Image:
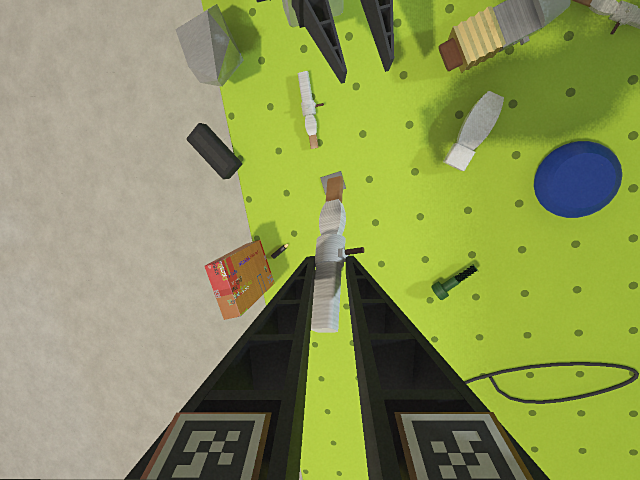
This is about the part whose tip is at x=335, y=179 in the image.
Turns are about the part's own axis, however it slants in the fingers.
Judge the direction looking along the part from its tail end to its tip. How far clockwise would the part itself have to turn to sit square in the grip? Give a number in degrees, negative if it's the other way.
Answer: 27
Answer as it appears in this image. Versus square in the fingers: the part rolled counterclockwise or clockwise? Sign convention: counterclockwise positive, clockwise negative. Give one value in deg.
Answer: 27
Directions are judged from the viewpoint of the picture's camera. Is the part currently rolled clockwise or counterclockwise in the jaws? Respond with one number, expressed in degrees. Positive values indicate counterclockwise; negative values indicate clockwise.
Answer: 27
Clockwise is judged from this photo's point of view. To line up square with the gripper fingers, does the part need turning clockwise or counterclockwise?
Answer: clockwise
